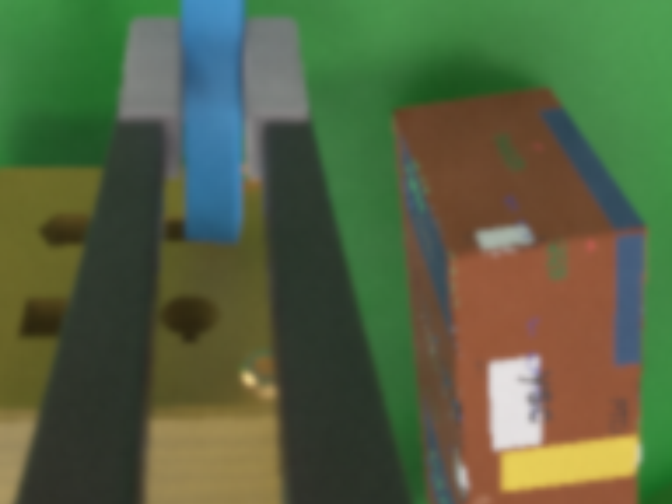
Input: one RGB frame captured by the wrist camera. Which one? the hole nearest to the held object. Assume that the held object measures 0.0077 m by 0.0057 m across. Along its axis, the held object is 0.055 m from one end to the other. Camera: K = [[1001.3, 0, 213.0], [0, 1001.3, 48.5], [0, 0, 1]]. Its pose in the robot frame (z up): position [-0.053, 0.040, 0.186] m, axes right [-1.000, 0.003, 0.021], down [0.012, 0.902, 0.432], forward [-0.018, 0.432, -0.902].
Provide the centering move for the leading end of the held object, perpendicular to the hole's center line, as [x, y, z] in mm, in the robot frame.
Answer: [3.6, 0.0, -2.4]

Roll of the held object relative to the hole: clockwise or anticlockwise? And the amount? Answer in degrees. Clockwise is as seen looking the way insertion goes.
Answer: Unclear from this view: probably between 14 degrees clockwise and 14 degrees anticlockwise. I'd look again from closer, or from another side.

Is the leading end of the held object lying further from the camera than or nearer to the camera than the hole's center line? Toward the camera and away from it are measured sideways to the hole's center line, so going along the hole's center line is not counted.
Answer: nearer

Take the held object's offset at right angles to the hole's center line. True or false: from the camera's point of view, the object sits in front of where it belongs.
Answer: True

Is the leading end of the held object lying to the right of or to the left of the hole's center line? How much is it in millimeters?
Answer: right, 3.7 mm

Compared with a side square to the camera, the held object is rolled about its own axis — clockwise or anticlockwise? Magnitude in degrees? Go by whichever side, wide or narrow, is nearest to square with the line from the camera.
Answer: Unclear from this view: somewhere between 12 degrees clockwise and 16 degrees anticlockwise. A closer look or another angle would help.

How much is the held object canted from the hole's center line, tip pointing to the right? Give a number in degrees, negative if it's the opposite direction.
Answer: 0

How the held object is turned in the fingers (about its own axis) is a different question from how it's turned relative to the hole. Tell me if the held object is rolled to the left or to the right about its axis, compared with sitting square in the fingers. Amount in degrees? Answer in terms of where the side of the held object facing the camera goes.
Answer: Hard to tell from this view: probably between 30 degrees left and 2 degrees left. A closer look or another angle would help.

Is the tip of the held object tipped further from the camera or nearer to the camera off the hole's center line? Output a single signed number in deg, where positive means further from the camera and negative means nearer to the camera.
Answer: +7

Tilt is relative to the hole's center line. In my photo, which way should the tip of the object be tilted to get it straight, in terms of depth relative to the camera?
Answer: Toward the camera
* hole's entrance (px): (189,227)
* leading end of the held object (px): (213,228)
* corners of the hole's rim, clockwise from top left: (164,216), (215,216), (216,238), (163,239)
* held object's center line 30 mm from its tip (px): (213,62)
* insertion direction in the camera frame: [0.00, 0.90, 0.43]
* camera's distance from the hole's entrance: 15.6 cm
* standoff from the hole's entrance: 1.4 mm
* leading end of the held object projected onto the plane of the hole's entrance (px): (213,236)
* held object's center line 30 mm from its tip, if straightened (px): (213,49)
